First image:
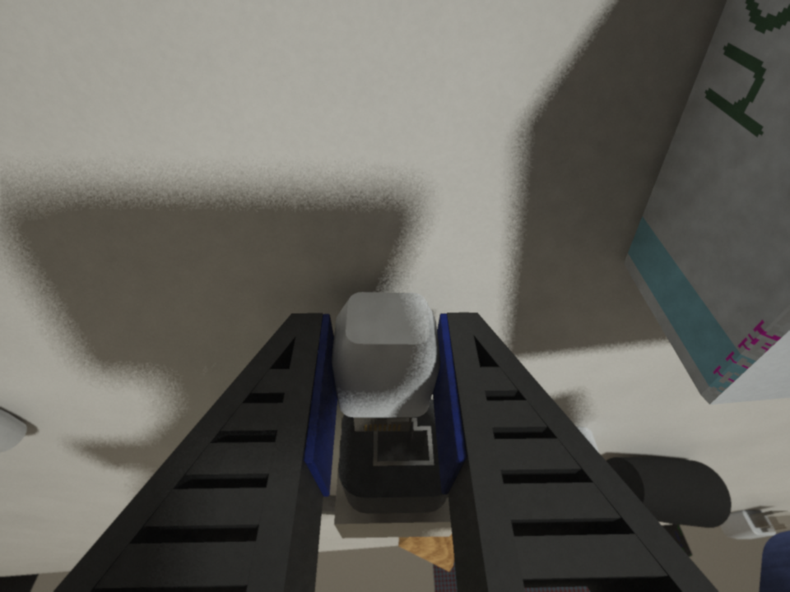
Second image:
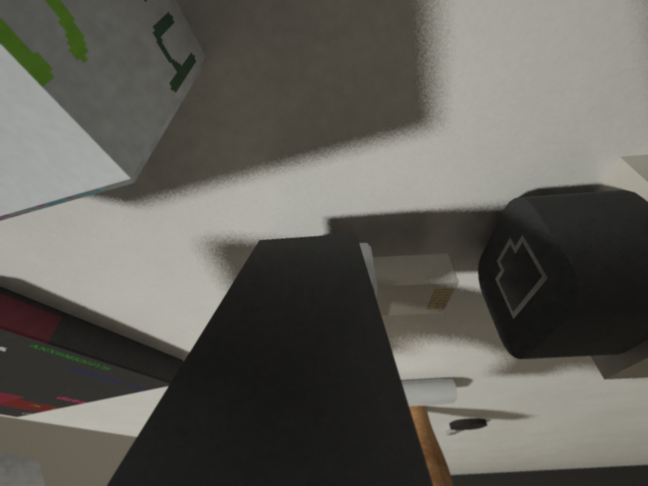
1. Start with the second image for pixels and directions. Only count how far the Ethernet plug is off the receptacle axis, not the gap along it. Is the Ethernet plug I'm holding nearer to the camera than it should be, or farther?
It's farther than it should be.

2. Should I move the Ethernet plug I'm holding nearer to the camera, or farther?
I should move it nearer.

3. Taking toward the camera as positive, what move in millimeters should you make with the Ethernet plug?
5.5 mm
